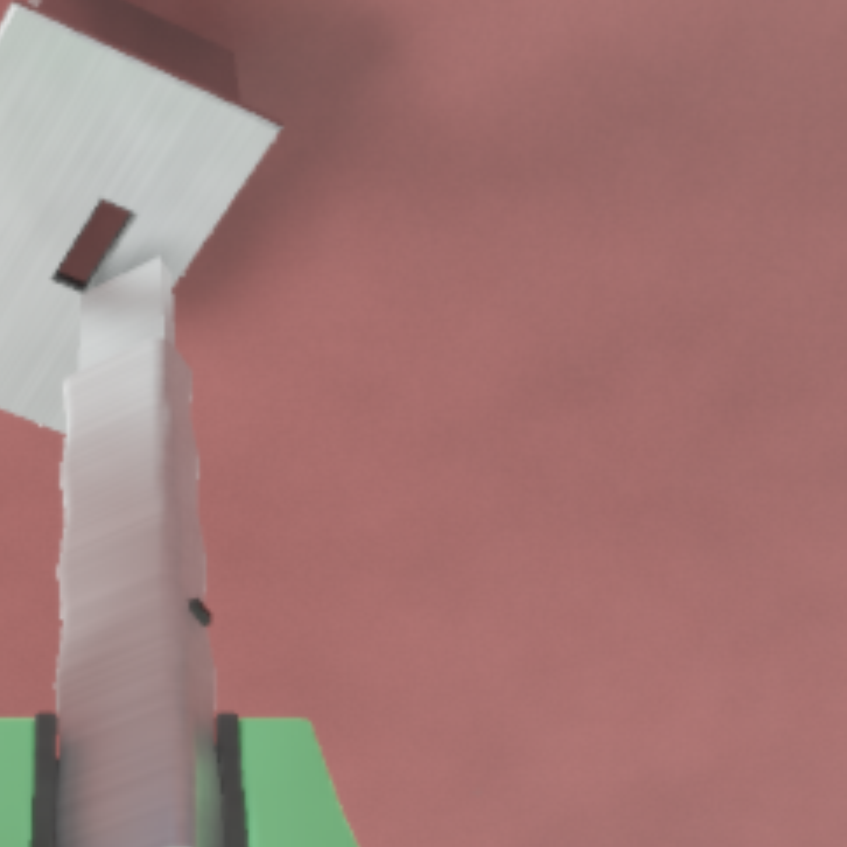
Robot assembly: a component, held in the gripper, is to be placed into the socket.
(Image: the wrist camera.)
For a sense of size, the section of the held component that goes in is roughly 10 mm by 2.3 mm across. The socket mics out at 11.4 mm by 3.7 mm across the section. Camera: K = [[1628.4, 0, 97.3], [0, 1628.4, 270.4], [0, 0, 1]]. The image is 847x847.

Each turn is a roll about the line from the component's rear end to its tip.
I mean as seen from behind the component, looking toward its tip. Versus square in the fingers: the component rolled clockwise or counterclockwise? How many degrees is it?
31° counterclockwise

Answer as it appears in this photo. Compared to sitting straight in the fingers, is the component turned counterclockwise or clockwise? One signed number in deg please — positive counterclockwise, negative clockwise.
31
